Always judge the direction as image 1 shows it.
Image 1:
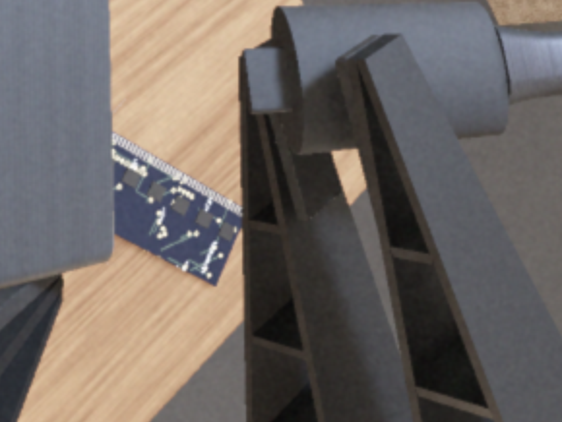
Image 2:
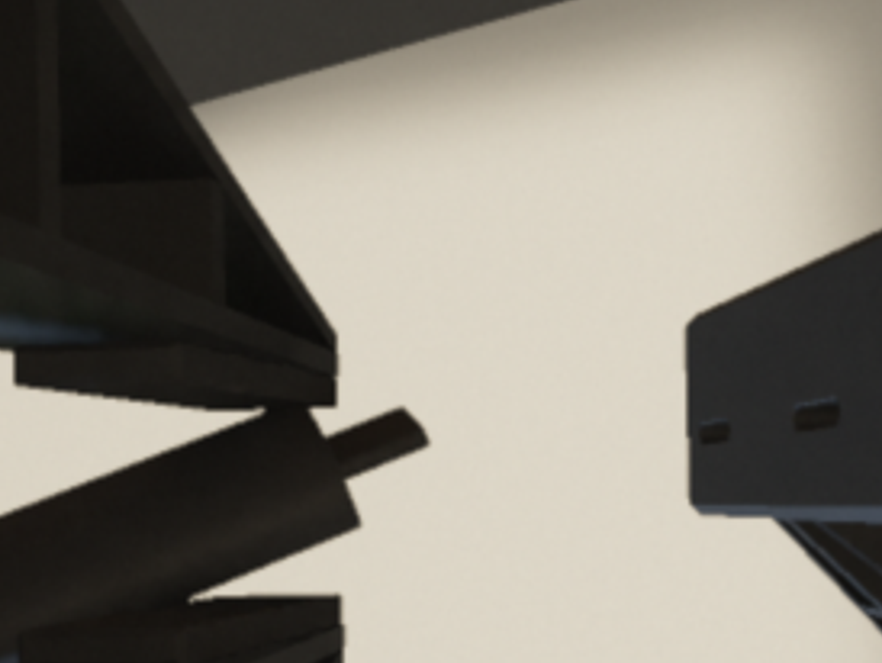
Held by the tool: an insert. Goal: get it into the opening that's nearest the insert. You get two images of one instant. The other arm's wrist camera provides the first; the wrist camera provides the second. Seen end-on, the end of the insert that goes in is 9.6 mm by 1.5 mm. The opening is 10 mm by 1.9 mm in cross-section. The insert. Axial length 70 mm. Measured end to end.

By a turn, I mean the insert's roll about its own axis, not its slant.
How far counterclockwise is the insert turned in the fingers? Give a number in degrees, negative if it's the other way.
15
